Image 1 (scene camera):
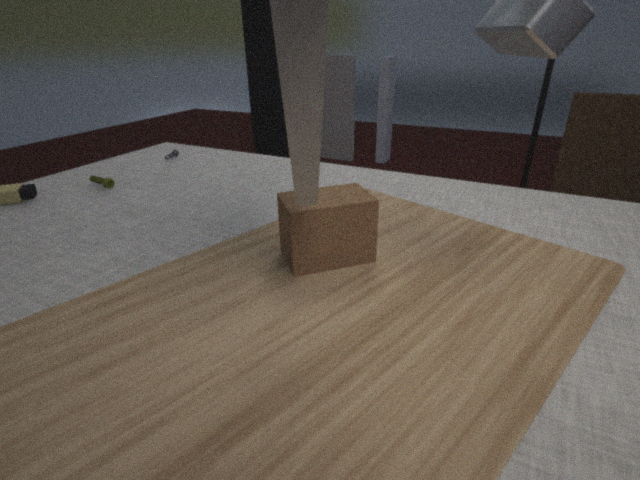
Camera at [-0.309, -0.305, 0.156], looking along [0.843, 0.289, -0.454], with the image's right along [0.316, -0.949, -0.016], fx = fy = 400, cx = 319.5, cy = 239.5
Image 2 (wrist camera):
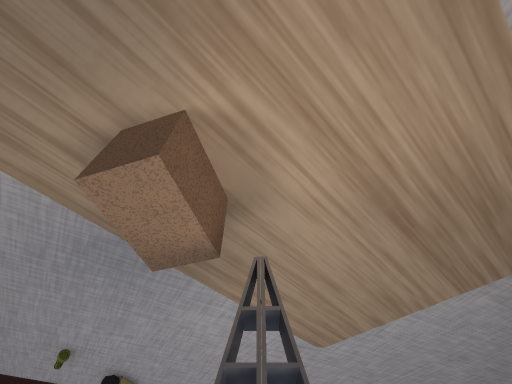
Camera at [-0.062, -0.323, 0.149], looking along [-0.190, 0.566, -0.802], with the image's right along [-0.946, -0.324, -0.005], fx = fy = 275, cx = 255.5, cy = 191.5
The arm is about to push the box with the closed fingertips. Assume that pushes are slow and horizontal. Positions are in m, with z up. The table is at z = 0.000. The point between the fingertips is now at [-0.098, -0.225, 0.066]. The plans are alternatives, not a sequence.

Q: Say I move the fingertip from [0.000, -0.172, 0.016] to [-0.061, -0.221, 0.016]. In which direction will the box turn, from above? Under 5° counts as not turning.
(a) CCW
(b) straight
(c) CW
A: a

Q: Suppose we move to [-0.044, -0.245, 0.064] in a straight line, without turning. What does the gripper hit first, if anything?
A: Nothing

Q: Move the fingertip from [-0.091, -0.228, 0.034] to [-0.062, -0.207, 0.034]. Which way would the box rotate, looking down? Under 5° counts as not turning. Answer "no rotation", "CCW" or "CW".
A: CW

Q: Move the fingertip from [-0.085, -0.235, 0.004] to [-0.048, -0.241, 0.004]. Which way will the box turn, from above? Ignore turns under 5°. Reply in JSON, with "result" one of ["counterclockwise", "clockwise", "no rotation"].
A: {"result": "counterclockwise"}

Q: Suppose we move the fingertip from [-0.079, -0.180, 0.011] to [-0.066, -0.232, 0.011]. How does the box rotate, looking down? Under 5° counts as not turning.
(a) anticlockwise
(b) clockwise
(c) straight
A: a

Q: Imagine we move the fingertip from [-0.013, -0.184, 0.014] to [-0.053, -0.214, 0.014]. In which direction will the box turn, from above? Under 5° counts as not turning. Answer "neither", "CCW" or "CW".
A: CCW

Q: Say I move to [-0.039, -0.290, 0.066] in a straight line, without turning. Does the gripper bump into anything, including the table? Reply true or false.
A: false

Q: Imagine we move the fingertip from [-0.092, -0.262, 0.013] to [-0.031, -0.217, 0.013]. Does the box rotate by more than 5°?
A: Yes.

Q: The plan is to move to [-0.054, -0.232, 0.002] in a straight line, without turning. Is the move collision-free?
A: No

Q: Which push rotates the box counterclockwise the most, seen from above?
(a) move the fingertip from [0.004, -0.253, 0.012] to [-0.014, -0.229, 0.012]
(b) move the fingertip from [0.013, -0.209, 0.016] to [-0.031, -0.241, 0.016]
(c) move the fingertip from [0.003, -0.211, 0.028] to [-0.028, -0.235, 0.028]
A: (a)

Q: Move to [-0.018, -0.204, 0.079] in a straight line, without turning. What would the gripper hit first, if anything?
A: Nothing
